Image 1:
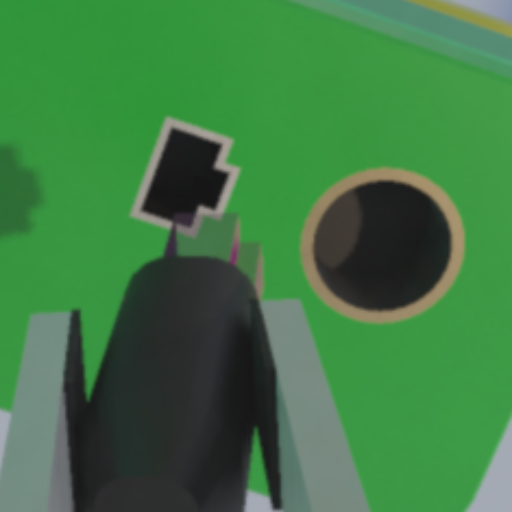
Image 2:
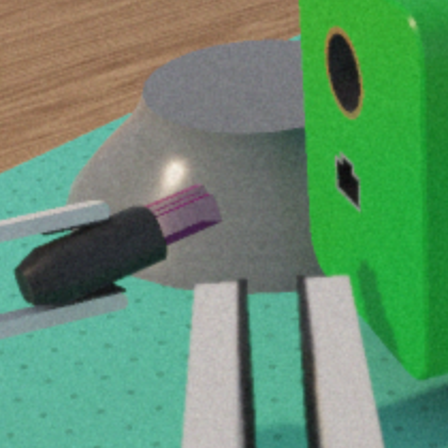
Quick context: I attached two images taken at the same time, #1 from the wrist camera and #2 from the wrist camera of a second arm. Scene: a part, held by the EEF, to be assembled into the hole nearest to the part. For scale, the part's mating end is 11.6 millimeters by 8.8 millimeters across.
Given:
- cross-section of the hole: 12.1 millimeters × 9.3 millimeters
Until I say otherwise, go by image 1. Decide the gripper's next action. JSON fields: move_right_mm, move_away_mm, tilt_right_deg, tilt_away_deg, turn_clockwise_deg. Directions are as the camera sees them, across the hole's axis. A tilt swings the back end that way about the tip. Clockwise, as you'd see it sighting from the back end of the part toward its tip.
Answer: {"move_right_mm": -1.9, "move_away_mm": 0.0, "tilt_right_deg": 10, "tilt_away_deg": -6, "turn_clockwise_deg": 23}

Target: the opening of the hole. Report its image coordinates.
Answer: (181, 177)

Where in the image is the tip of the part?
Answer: (209, 262)

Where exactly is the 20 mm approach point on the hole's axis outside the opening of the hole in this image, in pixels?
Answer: (187, 224)

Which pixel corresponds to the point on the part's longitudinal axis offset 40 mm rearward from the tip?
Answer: (158, 491)

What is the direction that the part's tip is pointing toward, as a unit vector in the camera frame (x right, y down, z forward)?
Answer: [0.16, -0.35, 0.92]

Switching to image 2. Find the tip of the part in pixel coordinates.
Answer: (208, 206)

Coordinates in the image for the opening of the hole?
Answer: (347, 183)

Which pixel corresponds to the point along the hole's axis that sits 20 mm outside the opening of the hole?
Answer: (267, 201)

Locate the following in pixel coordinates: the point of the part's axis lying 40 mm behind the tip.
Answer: (48, 276)

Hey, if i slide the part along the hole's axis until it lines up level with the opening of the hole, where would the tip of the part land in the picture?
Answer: (346, 175)

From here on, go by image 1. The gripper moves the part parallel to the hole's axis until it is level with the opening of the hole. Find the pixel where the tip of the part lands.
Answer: (195, 175)
